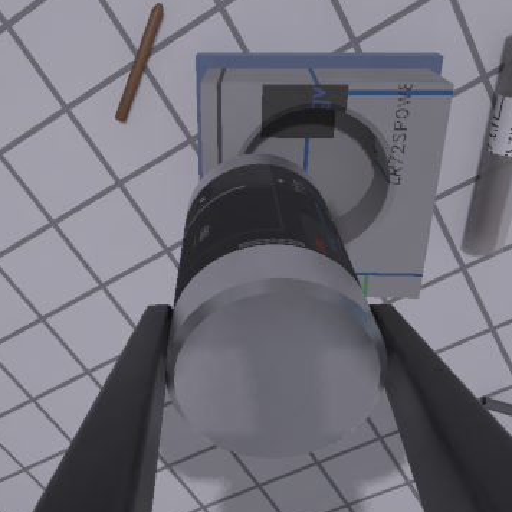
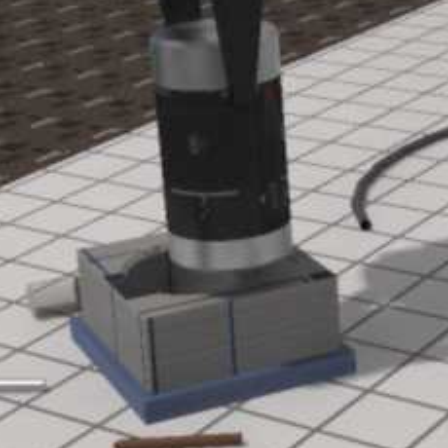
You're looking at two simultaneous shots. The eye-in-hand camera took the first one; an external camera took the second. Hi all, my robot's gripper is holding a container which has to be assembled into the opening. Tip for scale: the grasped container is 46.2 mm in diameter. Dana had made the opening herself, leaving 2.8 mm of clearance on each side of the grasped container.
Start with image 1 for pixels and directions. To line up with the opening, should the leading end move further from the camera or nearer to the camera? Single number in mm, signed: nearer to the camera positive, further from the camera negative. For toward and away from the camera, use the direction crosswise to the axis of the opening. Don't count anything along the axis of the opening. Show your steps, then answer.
Image 1: leading end at (256, 219), opening at (313, 186)
Image 2: leading end at (231, 254), opening at (193, 266)
Let g be the gap along the axis, d the offset away from image 1's camera, and s the offset to the right in image 1
s ≈ -20.1 mm
In image 1 it looks 5.9 mm out along the axis: 0.35 g + 0.93 d + 0.13 s = 5.9
In image 2 it looks 3.4 mm out along the axis: 0.93 g + 0.17 d + 0.32 s = 3.4
Solving: g = 9.6 mm, d = 5.6 mm
Answer: 5.6
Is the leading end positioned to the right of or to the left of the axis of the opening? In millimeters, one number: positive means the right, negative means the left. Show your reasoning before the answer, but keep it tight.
Leading end at (256, 219), opening at (313, 186)
Gap along the axis ≈ 9.7 mm
Pushed straight in, it lands at (256, 208)
Its miss has a component of 59.0 px to the left
Scale that way ≈ 2.93 px/mm
Offset = 59.0 / 2.93 = 20.1 mm
Answer: -20.1
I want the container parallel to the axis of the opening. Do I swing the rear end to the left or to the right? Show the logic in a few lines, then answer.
Leading end at (256, 219)
50 mm back along its center line: (265, 295)
If it were straight, that would be at (255, 294)
The difference has a component of 10.4 px to the right
At about 3.88 px/mm, that's 10.4 / 3.88 = 2.7 mm
Its rear end leans asin(2.7 / 50) = 3° that way, so its leading end points to the left
Answer: left
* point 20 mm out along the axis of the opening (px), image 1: (318, 208)
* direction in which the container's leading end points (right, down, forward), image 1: [0.00, -0.46, 0.89]
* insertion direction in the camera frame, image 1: [0.05, -0.46, 0.89]
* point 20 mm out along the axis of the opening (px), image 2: (190, 217)
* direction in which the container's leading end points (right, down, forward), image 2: [0.06, 0.96, 0.27]
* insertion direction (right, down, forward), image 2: [0.04, 0.95, 0.32]
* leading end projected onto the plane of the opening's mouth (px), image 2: (233, 278)
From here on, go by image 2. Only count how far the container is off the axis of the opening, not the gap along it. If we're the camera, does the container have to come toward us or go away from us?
away from us
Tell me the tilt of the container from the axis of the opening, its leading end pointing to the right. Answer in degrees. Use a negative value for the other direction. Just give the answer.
1
